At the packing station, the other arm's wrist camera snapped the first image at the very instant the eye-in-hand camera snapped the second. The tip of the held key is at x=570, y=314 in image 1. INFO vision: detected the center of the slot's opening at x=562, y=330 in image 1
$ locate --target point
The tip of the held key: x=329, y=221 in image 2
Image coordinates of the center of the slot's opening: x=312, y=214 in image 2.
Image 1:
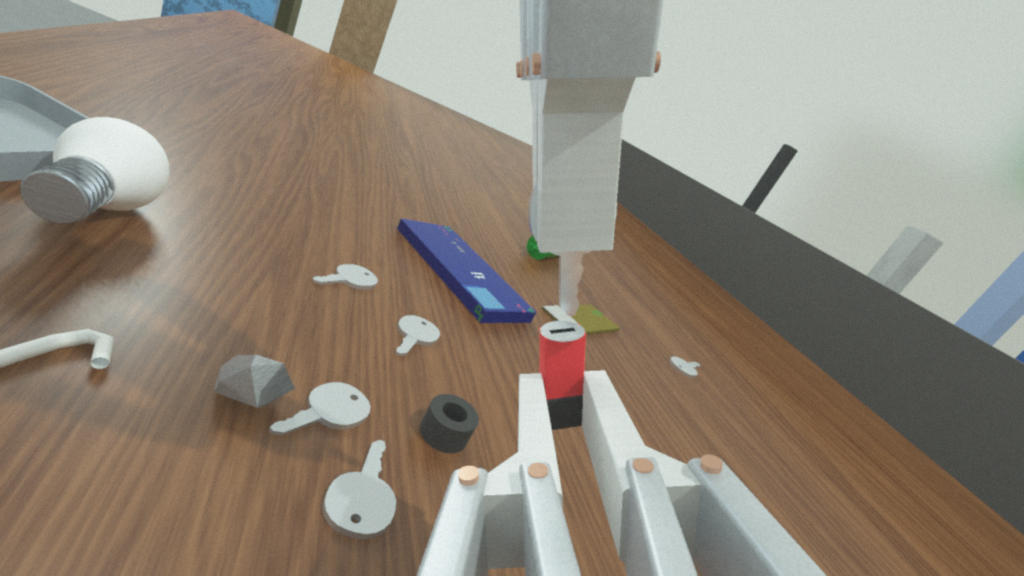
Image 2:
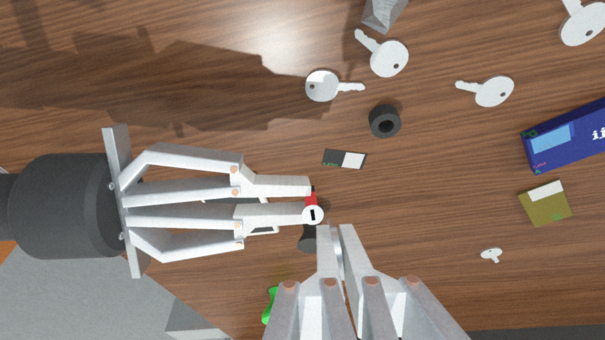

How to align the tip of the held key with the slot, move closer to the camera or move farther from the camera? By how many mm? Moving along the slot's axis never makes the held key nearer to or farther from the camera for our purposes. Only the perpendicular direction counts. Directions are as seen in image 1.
10.5 mm closer
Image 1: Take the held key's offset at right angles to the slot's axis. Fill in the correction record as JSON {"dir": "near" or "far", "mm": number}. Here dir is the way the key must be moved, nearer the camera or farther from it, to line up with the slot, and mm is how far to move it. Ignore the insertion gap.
{"dir": "near", "mm": 10.5}
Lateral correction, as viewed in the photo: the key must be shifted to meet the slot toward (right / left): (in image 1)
Left
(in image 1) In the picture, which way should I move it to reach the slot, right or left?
left
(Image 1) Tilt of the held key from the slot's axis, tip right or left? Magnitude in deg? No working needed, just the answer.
1 deg right
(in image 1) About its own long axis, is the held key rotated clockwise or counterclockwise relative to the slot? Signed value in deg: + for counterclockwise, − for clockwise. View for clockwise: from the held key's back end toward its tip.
-1
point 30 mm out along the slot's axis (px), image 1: x=564, y=234
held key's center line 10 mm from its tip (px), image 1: x=571, y=285
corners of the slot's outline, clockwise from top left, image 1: x=548, y=330, x=573, y=327, x=576, y=331, x=550, y=334
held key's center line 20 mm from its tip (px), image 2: x=333, y=238
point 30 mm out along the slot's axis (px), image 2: x=316, y=241
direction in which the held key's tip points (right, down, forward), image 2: [-0.03, -0.30, 0.95]
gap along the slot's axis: 0.5 mm
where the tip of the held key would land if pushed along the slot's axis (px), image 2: x=329, y=220
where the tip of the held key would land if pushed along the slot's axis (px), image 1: x=570, y=315
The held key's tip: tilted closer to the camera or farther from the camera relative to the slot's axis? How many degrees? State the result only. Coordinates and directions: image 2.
0 deg
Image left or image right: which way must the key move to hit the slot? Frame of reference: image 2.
Image left
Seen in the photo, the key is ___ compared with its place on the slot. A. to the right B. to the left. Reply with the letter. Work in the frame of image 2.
A
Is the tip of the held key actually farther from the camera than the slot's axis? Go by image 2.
yes
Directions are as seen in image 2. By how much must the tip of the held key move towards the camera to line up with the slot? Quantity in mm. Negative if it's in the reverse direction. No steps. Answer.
5.7
